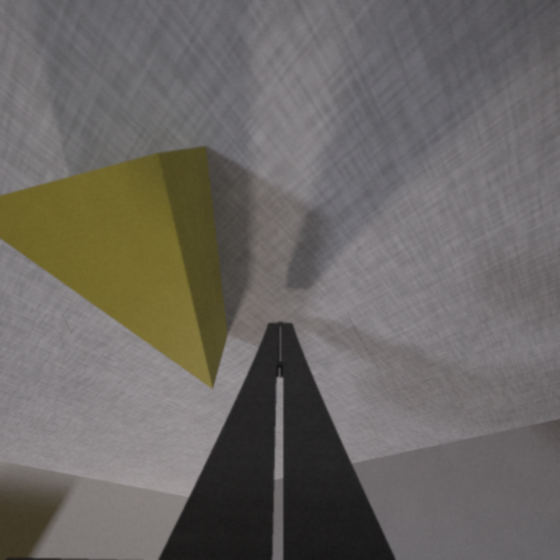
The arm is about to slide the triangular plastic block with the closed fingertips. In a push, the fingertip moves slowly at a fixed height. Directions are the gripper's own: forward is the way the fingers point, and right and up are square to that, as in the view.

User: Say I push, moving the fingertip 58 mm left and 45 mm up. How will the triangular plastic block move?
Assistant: It slides, and turns clockwise by about 25° (seen from above).
